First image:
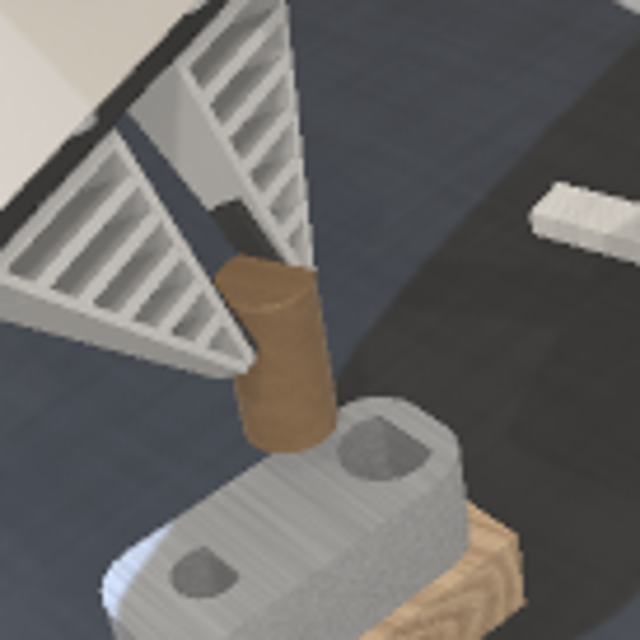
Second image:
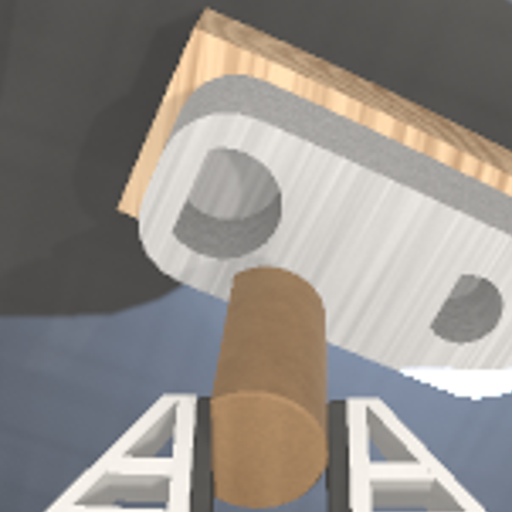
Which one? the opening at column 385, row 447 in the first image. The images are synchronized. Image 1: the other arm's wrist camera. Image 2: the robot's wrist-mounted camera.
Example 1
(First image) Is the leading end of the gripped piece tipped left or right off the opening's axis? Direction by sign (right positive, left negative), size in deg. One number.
-1
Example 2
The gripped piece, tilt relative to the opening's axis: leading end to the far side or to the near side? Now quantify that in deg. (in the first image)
1° to the near side
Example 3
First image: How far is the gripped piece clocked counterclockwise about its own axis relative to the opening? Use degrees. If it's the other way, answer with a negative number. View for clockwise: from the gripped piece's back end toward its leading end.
+24
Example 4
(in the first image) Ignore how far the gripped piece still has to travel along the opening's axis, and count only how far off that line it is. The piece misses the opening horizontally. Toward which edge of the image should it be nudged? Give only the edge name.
right
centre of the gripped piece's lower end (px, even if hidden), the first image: (291, 423)
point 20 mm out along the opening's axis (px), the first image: (370, 362)
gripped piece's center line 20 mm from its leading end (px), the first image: (274, 334)
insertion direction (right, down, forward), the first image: [0.09, 0.70, 0.71]
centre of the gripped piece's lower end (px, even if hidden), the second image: (267, 318)
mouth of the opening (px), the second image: (222, 204)
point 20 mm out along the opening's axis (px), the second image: (210, 265)
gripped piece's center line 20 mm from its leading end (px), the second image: (259, 395)
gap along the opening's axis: 0.81 cm
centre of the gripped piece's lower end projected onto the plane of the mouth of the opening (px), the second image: (268, 291)
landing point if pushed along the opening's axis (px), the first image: (298, 456)
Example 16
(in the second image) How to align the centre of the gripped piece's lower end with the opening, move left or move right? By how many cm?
0.84 cm left
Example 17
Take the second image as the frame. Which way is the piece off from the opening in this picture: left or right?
right
